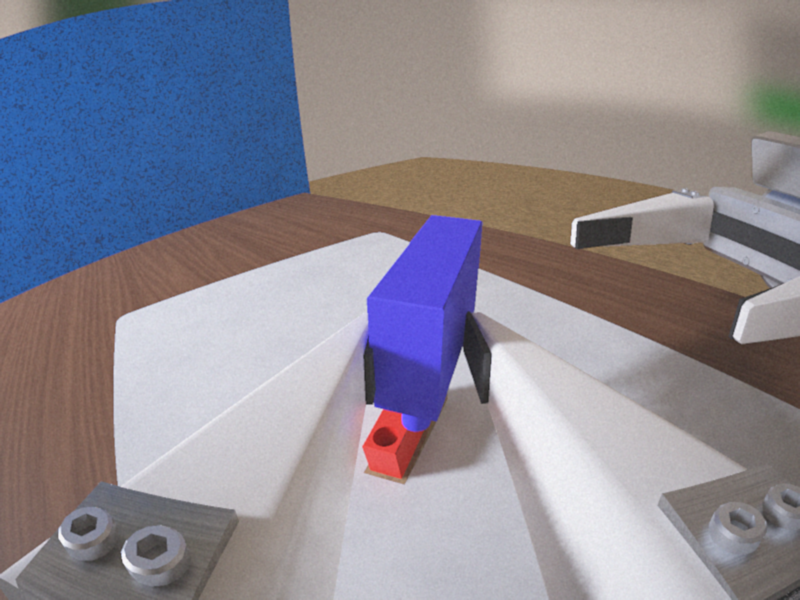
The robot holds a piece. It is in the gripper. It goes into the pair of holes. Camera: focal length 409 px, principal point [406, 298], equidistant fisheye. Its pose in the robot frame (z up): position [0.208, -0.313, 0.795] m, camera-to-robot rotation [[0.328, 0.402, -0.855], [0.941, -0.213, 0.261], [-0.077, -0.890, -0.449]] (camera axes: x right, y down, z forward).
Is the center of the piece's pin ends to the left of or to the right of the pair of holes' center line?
right

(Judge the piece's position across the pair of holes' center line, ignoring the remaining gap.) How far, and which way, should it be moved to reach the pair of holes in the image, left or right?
11.0 mm left

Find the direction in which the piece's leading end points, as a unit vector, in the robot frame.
[-0.09, -0.04, -0.99]

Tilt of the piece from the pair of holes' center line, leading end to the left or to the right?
left

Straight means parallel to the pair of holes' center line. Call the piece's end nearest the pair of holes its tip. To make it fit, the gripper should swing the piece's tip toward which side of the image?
Right

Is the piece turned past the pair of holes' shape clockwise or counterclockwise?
counterclockwise

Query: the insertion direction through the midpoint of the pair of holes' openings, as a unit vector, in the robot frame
[-0.09, 0.08, -0.99]

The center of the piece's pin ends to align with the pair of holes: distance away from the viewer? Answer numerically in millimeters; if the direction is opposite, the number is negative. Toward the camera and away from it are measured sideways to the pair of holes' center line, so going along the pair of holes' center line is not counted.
11.5

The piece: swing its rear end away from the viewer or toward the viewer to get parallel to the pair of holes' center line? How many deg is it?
2° toward

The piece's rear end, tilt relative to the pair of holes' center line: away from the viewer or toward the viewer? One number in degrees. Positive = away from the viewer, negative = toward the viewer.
2

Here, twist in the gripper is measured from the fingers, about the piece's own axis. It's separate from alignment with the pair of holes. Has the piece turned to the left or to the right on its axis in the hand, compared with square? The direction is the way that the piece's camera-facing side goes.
left

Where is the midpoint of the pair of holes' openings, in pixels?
[403, 402]

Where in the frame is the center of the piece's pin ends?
[431, 385]

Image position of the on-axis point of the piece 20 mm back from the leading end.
[433, 338]

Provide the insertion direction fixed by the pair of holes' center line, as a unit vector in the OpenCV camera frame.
[0.12, 0.83, 0.55]

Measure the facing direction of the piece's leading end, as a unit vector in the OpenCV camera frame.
[0.00, 0.86, 0.51]

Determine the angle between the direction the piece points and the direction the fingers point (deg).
73

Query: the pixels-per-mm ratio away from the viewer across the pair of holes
1.9

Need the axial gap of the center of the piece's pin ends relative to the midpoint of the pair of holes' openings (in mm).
18.8

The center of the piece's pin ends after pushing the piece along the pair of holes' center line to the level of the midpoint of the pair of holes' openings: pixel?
[435, 420]

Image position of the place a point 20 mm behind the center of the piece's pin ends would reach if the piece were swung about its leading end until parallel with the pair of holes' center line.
[425, 340]

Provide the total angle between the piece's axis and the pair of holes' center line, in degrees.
7
